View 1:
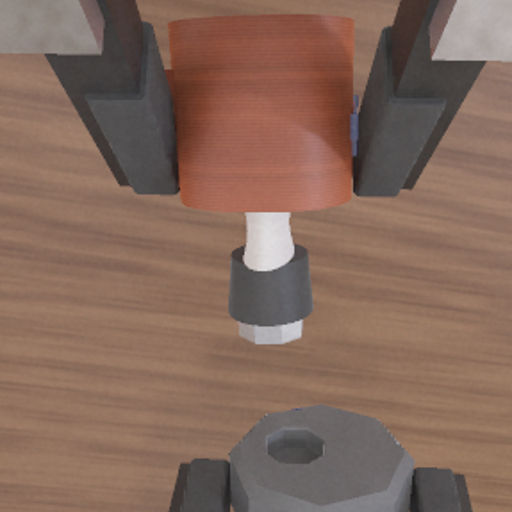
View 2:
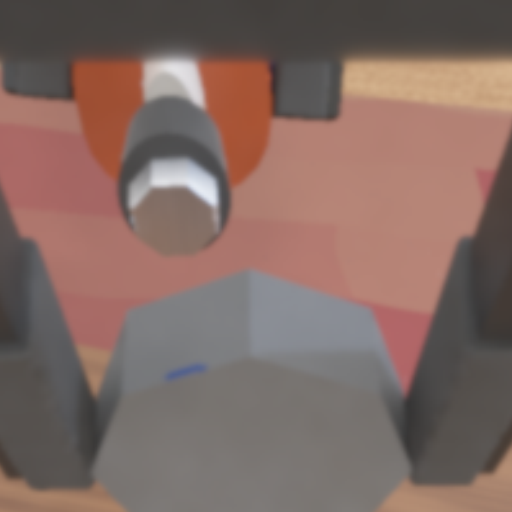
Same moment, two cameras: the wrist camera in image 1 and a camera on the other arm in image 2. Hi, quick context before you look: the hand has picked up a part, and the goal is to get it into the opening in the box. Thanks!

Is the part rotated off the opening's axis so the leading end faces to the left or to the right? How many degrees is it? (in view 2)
right, 1 degree
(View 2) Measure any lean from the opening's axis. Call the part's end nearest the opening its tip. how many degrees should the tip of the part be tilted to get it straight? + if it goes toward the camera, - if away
-3°
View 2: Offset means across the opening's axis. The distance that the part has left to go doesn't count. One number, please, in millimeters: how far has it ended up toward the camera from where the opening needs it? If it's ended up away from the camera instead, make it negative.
+3 mm
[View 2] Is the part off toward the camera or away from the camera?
toward the camera
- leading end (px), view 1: [271, 332]
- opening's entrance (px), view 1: [295, 444]
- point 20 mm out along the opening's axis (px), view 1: [296, 368]
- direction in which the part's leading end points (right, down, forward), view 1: [0.02, 0.95, 0.31]
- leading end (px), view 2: [174, 221]
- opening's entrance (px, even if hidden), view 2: [207, 387]
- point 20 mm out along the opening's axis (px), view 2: [209, 286]
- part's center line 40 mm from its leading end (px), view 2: [174, 73]
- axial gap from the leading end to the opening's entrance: 30 mm
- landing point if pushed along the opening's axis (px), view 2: [169, 371]
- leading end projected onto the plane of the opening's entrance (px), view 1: [271, 452]
